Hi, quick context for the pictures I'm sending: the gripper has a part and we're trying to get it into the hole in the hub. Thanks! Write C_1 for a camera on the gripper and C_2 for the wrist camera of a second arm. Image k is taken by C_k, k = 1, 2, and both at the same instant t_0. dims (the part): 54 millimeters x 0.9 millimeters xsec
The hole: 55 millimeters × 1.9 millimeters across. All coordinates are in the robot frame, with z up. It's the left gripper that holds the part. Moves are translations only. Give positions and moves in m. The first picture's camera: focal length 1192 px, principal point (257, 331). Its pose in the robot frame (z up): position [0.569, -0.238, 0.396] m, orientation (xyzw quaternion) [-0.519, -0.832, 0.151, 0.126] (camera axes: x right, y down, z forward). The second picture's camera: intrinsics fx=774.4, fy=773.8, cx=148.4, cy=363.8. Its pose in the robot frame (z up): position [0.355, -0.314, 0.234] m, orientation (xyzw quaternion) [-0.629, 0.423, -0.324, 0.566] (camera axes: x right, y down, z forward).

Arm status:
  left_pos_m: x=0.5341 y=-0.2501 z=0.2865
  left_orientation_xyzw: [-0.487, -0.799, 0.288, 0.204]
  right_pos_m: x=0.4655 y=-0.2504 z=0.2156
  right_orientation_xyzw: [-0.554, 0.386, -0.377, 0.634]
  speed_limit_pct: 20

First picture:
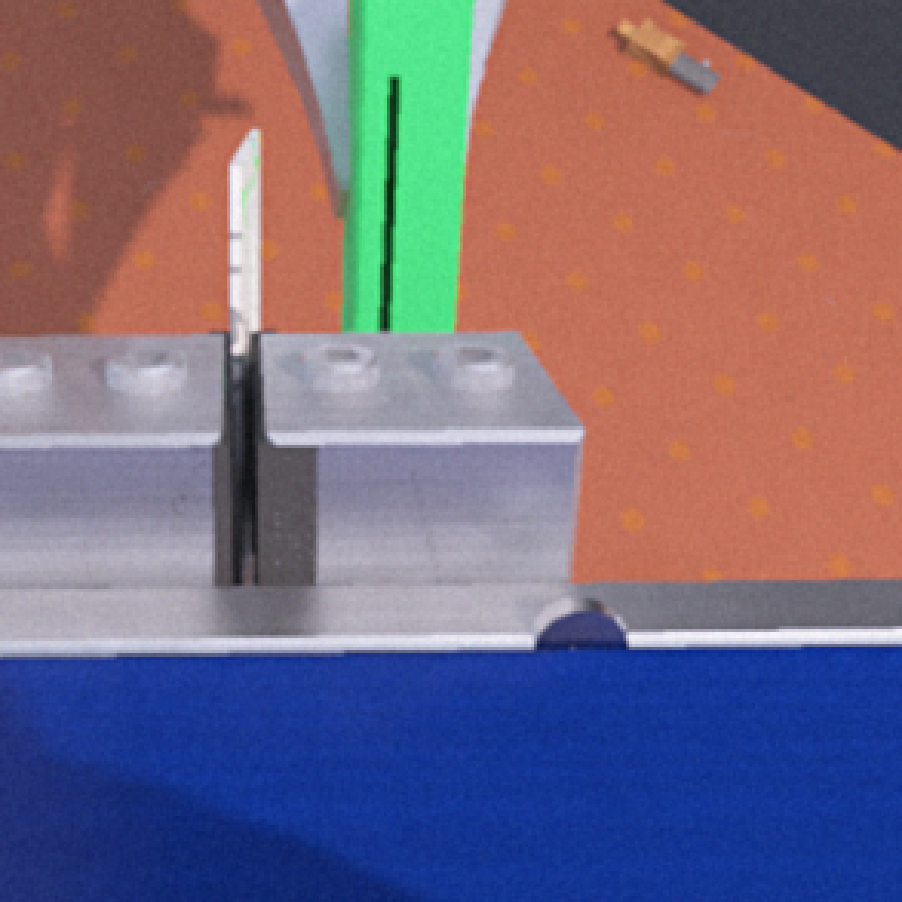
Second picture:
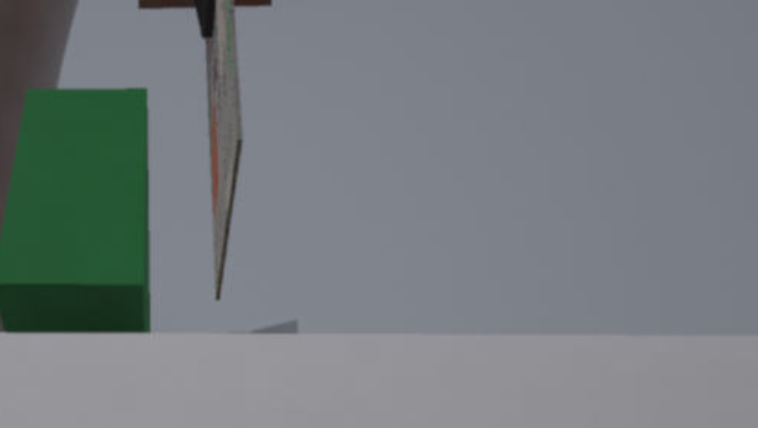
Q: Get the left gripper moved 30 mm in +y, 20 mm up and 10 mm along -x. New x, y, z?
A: x=0.5241 y=-0.2201 z=0.3065
